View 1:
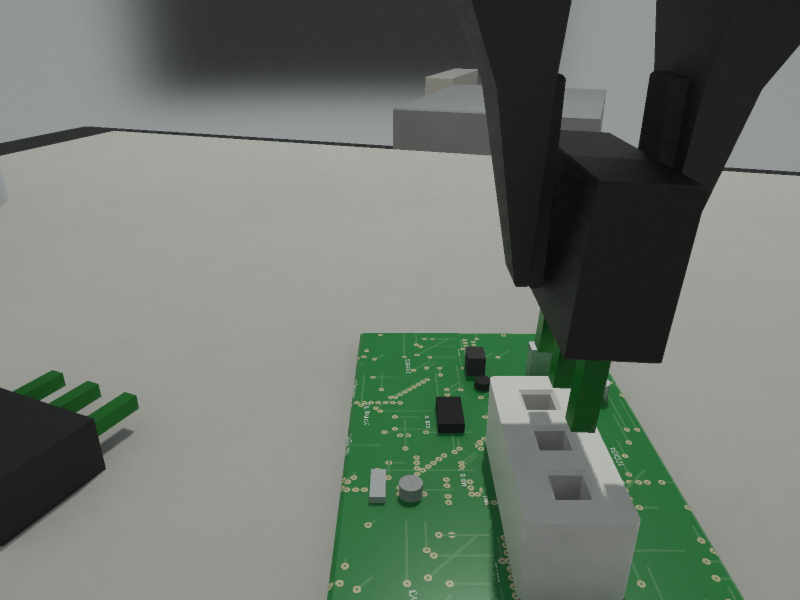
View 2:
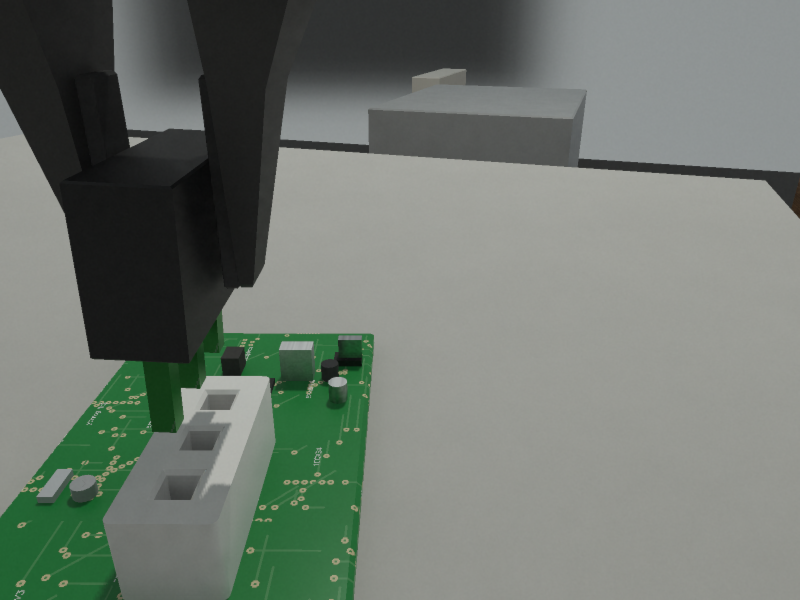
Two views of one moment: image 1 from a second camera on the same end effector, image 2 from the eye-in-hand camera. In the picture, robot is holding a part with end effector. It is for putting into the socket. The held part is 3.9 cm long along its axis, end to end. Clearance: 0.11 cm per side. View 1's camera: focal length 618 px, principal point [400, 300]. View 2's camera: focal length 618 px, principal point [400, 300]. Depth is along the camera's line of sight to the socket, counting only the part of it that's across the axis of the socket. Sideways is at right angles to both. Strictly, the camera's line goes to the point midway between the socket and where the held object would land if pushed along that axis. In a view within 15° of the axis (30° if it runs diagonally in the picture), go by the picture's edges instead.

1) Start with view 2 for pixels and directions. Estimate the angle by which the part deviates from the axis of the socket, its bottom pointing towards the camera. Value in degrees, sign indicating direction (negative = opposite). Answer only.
-1
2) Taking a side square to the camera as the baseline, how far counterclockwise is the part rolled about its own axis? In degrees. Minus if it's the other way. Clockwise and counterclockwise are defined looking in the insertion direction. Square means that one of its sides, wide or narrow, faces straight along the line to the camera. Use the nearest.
-20
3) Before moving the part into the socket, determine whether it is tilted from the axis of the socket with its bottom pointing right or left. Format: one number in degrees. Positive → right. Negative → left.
-3
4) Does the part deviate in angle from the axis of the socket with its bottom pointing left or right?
Left
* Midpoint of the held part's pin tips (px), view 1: [561, 382]
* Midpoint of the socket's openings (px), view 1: [553, 437]
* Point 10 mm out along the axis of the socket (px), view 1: [559, 389]
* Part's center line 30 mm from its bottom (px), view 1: [593, 211]
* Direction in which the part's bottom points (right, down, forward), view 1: [-0.06, 0.91, 0.42]
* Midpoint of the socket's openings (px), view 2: [199, 437]
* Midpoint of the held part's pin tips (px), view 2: [192, 382]
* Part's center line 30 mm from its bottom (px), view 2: [175, 211]
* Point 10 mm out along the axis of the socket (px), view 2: [191, 389]
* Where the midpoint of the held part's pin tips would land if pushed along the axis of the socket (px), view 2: [201, 436]
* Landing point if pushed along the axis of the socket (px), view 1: [554, 436]
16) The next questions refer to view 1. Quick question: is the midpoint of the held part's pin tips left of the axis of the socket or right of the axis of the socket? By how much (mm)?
0 mm
